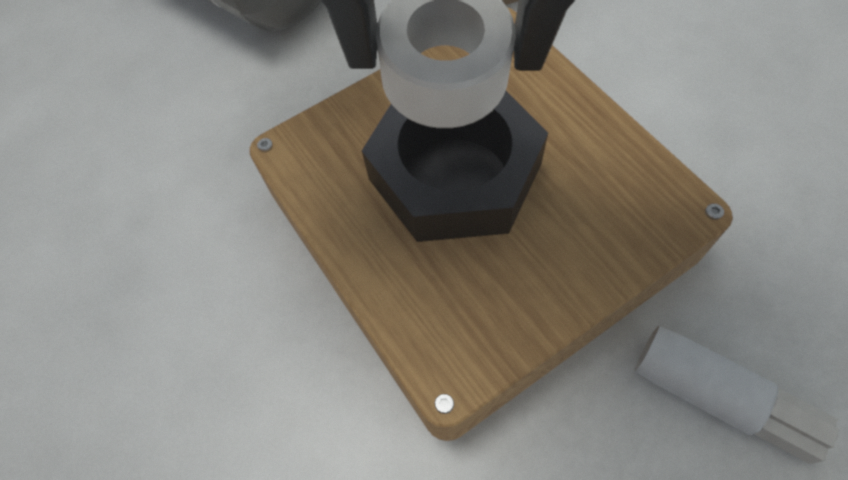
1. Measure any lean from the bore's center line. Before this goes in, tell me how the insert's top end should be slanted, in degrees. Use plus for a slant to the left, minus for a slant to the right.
+2°
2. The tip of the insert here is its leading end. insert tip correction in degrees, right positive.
2
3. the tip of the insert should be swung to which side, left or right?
right
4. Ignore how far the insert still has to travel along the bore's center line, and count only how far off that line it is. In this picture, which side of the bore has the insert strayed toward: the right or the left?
It has strayed toward the left.
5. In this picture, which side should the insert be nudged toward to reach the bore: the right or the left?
It should be nudged toward the right.
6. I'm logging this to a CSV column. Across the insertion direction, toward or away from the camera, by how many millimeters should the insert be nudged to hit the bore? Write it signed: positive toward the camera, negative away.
2.0
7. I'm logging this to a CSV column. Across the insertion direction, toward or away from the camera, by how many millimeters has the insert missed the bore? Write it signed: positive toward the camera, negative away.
-2.0
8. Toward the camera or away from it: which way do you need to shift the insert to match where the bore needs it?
Toward
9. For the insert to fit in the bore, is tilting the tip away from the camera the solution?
No
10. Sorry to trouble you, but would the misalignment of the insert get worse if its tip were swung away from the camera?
Yes
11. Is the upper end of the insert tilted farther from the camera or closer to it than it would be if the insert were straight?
closer
